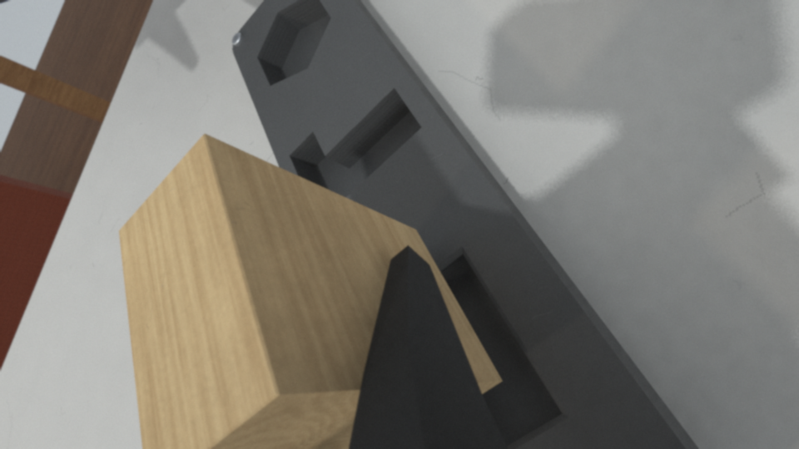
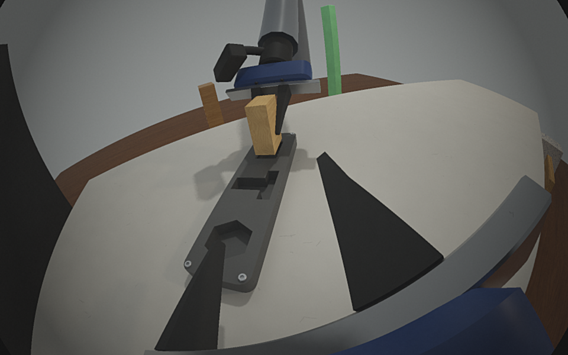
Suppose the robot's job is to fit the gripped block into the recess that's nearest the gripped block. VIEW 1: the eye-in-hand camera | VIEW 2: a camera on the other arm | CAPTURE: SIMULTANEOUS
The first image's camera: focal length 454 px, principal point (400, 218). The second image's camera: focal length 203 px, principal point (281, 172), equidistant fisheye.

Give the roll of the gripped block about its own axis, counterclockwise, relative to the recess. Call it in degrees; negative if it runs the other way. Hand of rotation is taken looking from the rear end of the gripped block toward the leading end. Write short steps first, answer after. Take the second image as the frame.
Across its leading end, its midline runs from (260, 146) to (278, 146)
Matched to the recess, that would run from (260, 146) to (278, 146)
So it's rolled about 0°
Final answer: 0
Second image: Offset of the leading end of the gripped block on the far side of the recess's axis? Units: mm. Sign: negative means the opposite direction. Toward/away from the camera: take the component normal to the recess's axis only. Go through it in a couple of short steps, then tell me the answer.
The second image: leading end at (269, 146), recess at (269, 149)
The first image: leading end at (417, 325), recess at (463, 353)
Let g be the gap along the axis, d the offset away from the second image's camera, and s the offset to the right in the second image
s ≈ 0.0 mm
In the second image it looks 3.6 mm out along the axis: 0.88 g + 0.47 d = 3.6
In the first image it looks 10.6 mm out along the axis: 0.44 g - 0.7 d + 0.56 s = 10.6
Solving: g = 9.1 mm, d = -9.4 mm
Final answer: -9.4
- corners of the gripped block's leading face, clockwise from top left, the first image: (351, 283), (416, 229), (502, 380), (417, 435)
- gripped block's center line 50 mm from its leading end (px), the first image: (235, 300)
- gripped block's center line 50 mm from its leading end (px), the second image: (261, 107)
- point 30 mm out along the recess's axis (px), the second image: (266, 127)
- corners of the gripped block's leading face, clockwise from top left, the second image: (264, 139), (281, 138), (274, 154), (255, 155)
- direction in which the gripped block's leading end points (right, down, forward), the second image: [0.14, 0.80, 0.58]
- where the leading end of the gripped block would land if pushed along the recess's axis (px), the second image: (270, 152)
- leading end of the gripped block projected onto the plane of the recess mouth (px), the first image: (436, 328)
